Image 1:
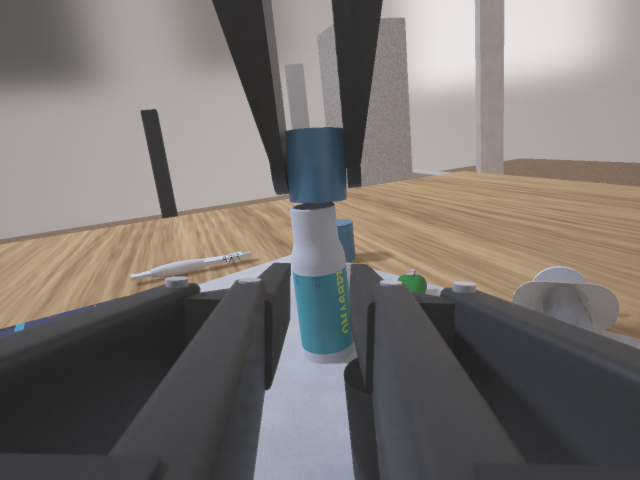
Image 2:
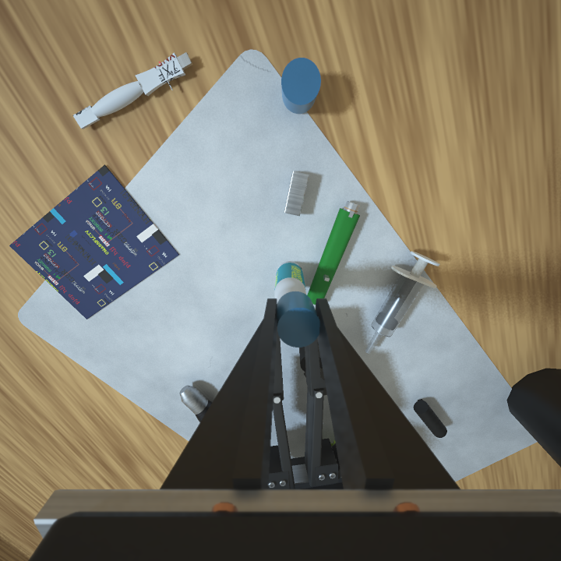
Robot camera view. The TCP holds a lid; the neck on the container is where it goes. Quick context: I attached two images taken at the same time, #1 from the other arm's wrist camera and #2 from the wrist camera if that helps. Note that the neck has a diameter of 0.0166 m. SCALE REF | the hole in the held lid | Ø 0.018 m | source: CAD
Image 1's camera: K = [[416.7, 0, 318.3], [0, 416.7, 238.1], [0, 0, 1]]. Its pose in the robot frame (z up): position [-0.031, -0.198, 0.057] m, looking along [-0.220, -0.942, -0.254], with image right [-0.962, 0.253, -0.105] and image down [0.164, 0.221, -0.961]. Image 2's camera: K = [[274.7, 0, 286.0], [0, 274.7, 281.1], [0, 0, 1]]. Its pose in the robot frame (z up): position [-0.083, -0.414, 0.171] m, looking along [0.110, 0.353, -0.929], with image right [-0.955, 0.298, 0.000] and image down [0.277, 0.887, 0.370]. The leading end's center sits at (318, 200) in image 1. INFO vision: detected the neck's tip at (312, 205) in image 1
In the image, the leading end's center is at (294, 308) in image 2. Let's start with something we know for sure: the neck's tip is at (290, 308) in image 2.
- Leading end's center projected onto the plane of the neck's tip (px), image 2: (294, 307)
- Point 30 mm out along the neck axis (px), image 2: (291, 337)
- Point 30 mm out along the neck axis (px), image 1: (302, 120)
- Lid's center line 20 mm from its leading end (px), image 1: (315, 144)
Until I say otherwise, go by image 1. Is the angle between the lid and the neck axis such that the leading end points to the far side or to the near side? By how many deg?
Near side, 5.2°
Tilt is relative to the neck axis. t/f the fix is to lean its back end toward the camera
true
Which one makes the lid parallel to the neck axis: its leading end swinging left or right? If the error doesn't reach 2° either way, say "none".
Right
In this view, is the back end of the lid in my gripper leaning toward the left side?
No
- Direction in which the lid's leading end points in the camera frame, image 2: [-0.05, -0.28, 0.96]
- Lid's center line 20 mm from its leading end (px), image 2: (298, 323)
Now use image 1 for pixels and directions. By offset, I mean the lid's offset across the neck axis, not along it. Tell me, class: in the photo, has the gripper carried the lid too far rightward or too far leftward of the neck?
It has carried it too far rightward.
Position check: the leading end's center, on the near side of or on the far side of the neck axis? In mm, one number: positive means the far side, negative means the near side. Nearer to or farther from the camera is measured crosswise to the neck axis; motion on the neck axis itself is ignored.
0.7
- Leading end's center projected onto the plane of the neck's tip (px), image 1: (318, 204)
